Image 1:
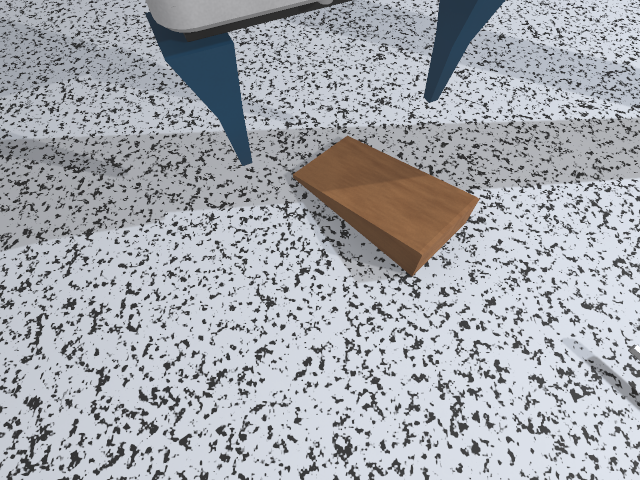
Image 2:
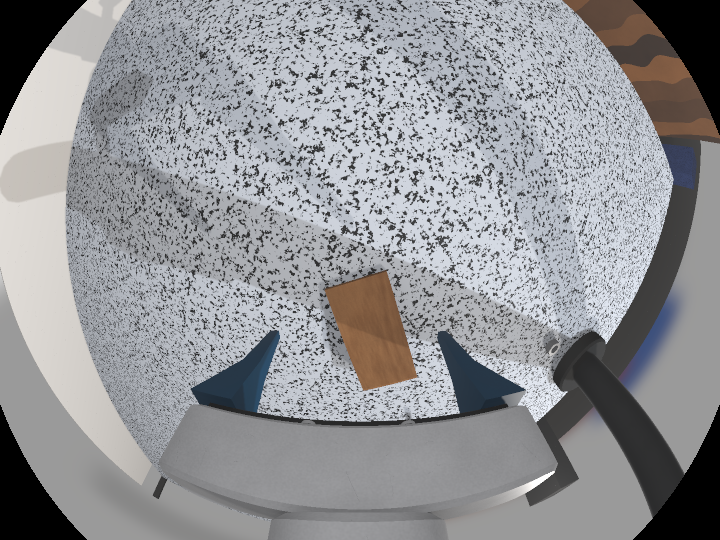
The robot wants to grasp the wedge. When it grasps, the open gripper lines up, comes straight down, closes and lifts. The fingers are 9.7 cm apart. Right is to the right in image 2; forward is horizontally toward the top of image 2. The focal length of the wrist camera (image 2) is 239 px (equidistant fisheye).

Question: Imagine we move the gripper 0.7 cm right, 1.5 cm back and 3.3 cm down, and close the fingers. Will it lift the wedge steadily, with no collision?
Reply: Yes.
